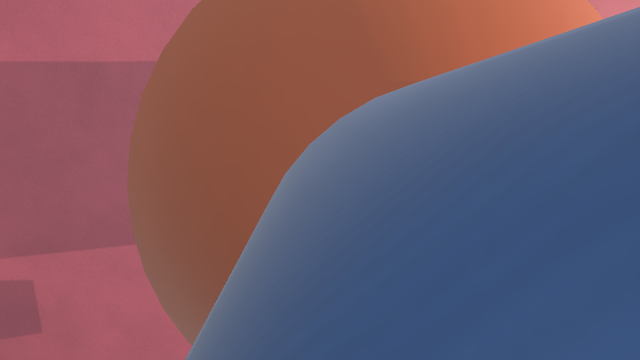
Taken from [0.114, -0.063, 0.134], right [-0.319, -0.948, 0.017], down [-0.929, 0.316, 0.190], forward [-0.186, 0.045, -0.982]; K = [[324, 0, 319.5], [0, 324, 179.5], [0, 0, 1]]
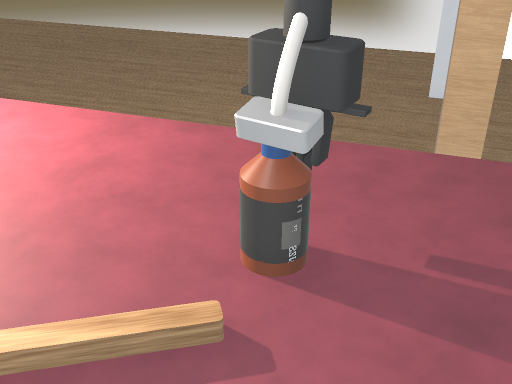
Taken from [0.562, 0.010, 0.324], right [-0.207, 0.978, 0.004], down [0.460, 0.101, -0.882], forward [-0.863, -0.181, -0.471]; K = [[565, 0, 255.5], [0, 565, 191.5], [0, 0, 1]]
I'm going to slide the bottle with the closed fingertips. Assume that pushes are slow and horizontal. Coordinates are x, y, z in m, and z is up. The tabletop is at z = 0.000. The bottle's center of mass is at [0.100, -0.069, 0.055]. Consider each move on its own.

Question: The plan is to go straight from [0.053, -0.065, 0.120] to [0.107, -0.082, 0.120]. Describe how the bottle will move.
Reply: It starts to tip over.

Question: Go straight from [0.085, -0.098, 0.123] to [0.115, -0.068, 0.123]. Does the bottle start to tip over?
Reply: Yes.

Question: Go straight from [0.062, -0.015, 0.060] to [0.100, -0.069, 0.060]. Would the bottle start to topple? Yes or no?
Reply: No
